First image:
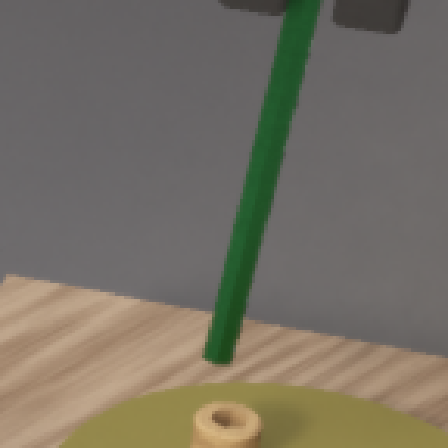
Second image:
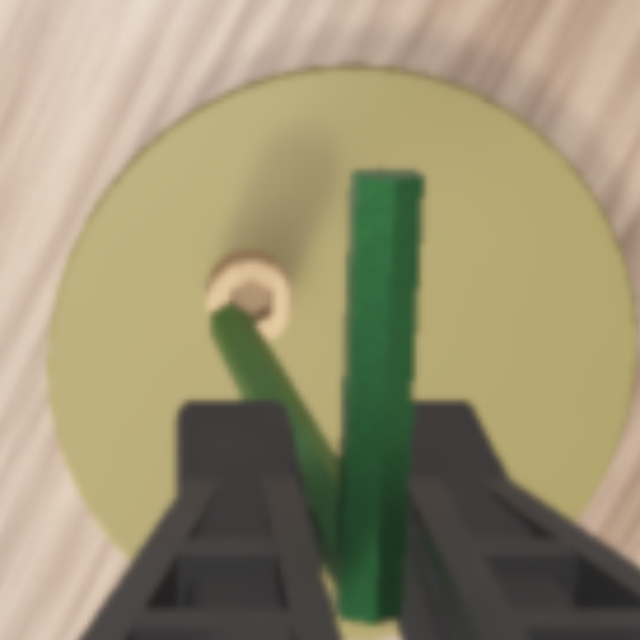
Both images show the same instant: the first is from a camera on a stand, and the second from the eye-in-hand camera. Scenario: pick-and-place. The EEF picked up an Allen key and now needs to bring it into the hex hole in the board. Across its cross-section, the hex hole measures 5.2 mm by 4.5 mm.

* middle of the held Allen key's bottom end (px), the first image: (217, 358)
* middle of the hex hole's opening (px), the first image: (229, 418)
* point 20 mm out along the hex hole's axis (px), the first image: (250, 282)
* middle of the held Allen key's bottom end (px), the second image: (229, 321)
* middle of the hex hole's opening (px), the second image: (251, 303)
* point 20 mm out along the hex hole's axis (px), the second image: (263, 352)
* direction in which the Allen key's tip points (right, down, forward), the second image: [-0.08, -0.32, 0.94]
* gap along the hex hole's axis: 8.4 mm
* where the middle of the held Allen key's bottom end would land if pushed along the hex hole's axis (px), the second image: (225, 302)
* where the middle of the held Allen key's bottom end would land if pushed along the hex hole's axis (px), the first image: (209, 414)
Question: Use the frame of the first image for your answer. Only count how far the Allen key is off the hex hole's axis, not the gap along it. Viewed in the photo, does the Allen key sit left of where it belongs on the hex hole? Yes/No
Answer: Yes
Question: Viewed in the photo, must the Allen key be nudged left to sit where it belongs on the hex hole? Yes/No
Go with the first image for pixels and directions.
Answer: No
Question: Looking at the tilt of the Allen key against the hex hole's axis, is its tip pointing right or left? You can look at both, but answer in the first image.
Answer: left
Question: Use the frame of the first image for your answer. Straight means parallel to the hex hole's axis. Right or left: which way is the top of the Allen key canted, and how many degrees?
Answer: Right, 4 degrees
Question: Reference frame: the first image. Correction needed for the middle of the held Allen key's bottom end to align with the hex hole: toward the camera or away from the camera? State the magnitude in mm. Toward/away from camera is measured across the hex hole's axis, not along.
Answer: 0.3 mm toward
